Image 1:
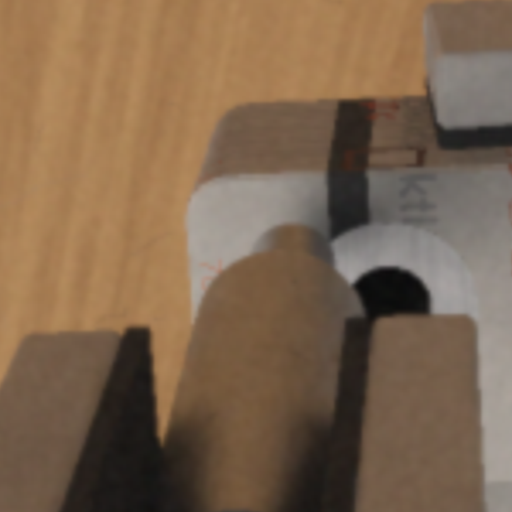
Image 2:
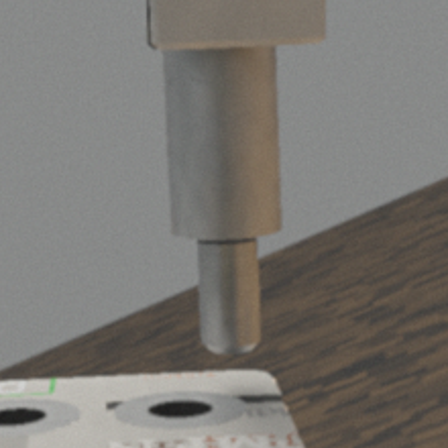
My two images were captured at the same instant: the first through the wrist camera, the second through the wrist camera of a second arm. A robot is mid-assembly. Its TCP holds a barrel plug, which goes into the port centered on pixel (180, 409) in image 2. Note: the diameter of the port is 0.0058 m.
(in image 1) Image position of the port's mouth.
x=388, y=306
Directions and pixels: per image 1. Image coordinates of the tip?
x=293, y=258
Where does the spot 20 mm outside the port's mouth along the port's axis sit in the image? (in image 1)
x=377, y=442
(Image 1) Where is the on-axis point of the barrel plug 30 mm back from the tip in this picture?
x=254, y=482
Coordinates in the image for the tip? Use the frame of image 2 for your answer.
x=231, y=348
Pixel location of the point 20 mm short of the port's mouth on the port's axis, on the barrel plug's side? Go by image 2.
x=171, y=184
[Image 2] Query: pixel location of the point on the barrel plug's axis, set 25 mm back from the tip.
x=220, y=74
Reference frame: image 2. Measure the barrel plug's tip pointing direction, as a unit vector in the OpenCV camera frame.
[0.05, 0.98, 0.18]
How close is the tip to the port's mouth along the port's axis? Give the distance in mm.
3.9 mm
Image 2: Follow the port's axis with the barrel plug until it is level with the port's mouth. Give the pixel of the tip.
x=232, y=389
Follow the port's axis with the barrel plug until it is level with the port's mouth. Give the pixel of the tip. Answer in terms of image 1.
x=297, y=236
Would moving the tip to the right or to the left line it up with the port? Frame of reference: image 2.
Left
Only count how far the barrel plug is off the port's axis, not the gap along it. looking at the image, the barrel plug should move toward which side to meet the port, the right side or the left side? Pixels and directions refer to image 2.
the left side
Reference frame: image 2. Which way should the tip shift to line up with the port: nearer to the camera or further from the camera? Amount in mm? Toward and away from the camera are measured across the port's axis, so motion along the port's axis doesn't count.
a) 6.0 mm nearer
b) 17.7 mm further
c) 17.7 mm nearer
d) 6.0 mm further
a
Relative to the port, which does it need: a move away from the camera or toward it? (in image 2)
toward
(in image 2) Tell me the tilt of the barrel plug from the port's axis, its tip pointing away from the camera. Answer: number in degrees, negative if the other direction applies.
0
